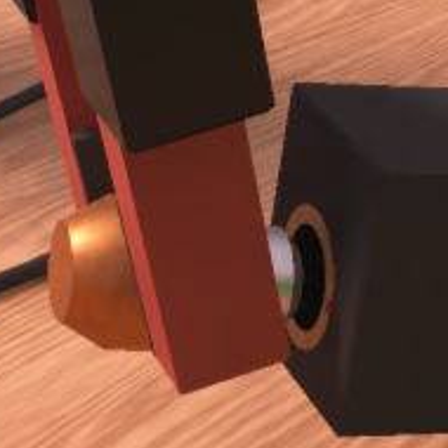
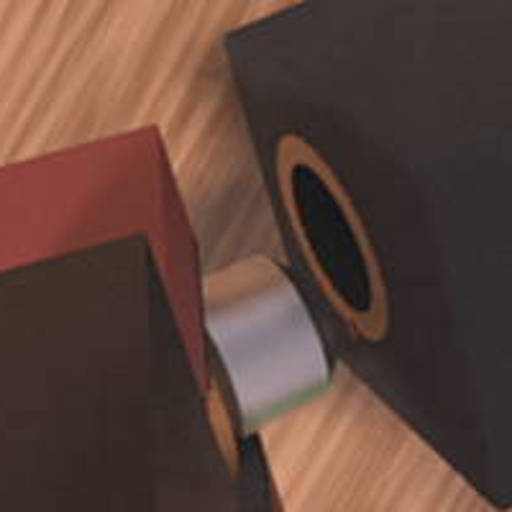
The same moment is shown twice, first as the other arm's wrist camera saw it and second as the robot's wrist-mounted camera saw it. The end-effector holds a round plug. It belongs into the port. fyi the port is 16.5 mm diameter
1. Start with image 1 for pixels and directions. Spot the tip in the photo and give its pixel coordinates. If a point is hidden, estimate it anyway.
[289, 280]
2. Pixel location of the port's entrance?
[305, 277]
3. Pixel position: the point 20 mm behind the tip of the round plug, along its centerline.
[161, 275]
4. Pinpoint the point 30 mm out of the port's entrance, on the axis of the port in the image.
[117, 277]
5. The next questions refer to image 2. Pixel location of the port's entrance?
[330, 238]
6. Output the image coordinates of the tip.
[309, 318]
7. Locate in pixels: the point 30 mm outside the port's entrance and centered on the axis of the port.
[54, 366]
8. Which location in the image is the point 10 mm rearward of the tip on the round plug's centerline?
[220, 359]
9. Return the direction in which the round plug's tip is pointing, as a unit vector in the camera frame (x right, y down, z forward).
[0.87, -0.39, 0.30]
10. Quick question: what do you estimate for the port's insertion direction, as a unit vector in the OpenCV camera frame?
[0.88, -0.41, 0.25]
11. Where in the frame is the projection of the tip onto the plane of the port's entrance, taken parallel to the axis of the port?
[354, 297]
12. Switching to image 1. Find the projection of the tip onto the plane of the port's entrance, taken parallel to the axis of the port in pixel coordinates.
[321, 280]
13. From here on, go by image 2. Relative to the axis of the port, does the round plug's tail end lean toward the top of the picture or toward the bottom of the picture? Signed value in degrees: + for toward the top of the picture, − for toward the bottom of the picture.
1
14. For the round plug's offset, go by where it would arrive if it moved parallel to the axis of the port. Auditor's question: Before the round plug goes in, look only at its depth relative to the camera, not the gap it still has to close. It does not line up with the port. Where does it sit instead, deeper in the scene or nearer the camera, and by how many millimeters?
Deeper in the scene, 1.3 mm
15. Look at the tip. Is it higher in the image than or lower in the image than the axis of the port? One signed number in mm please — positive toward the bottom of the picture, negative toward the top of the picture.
6.3
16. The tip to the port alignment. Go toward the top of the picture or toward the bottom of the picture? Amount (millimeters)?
6.3 mm up
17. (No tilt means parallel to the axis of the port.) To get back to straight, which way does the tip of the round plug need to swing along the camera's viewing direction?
Toward the camera
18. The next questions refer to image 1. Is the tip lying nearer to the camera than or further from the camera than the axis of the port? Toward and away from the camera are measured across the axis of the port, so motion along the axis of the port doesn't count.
Nearer
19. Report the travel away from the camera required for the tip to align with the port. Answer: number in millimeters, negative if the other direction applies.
6.4
